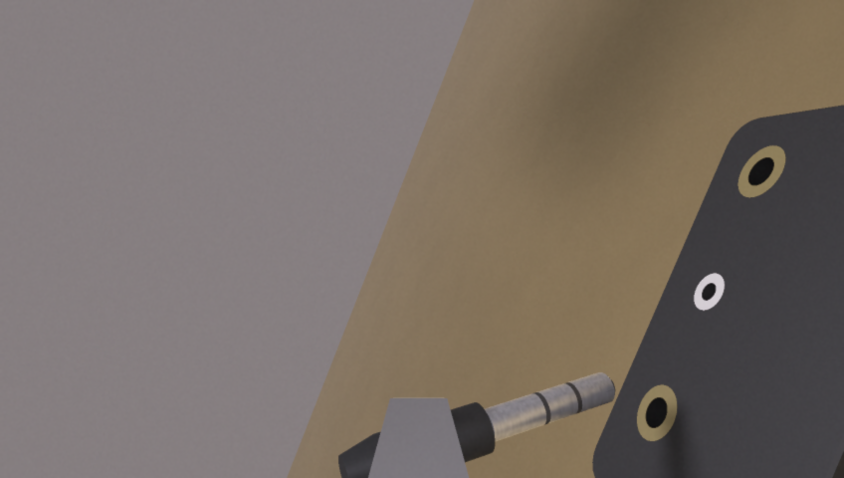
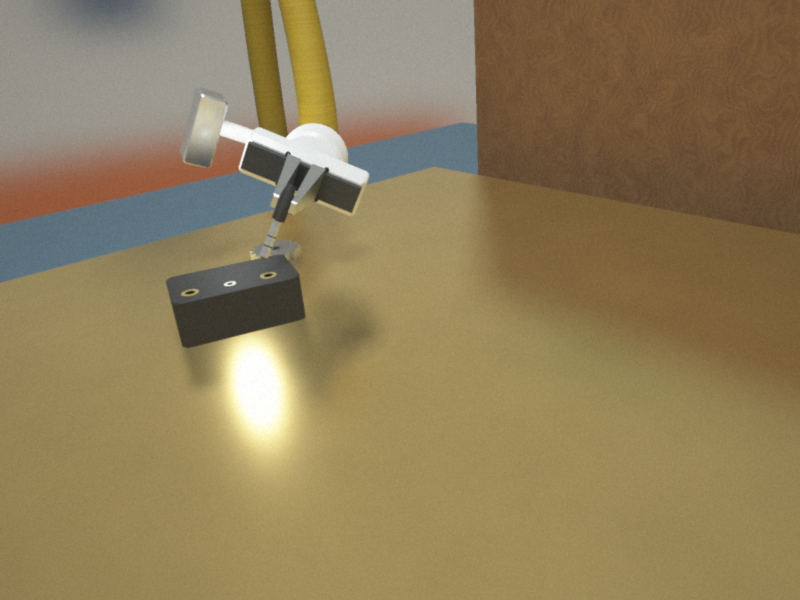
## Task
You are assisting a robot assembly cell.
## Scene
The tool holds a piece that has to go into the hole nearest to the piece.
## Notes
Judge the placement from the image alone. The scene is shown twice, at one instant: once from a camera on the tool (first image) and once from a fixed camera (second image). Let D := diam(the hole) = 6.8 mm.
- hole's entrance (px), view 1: (656, 412)
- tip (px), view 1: (608, 386)
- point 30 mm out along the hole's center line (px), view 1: (537, 362)
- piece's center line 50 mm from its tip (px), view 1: (384, 459)
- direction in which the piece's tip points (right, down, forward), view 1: [0.91, -0.18, 0.36]
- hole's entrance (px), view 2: (268, 275)
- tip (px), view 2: (263, 258)
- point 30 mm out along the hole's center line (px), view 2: (261, 237)
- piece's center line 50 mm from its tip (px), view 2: (287, 194)
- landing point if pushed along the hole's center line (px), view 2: (266, 275)
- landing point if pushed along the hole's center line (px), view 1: (660, 408)

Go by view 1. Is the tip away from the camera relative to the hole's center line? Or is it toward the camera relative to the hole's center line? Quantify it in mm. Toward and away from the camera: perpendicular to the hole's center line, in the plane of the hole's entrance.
toward, 1 mm

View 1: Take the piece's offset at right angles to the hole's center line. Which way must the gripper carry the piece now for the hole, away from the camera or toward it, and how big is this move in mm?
Away from the camera, 1 mm.

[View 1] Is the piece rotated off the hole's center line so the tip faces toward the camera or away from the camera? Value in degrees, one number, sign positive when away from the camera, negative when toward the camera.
9

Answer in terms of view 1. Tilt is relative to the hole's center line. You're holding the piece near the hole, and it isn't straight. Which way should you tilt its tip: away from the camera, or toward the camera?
toward

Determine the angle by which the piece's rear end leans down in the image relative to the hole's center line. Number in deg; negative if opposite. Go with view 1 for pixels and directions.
34

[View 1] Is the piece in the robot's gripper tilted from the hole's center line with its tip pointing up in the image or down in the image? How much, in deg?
up, 34°

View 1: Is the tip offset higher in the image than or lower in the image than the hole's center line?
higher

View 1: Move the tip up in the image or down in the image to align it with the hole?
down

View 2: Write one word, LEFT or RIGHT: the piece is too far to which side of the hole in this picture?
LEFT

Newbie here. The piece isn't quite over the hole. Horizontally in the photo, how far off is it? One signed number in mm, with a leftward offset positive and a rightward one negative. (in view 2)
+1 mm
